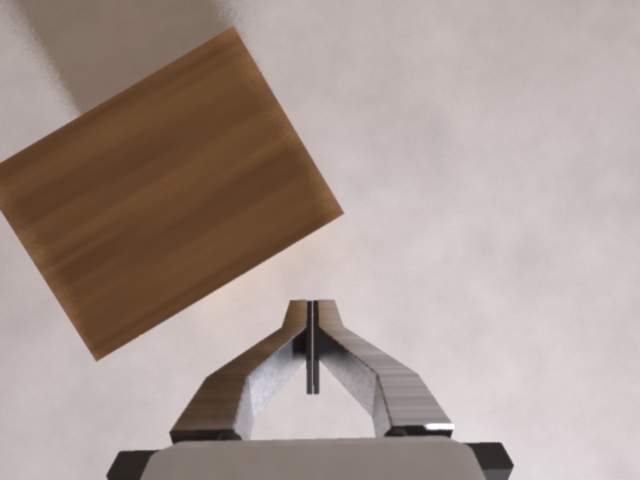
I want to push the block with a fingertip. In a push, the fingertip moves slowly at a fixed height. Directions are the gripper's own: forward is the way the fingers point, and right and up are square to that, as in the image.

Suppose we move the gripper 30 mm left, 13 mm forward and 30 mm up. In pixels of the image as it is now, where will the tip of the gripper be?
(234, 232)

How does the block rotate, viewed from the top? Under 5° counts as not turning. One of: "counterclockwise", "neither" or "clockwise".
neither
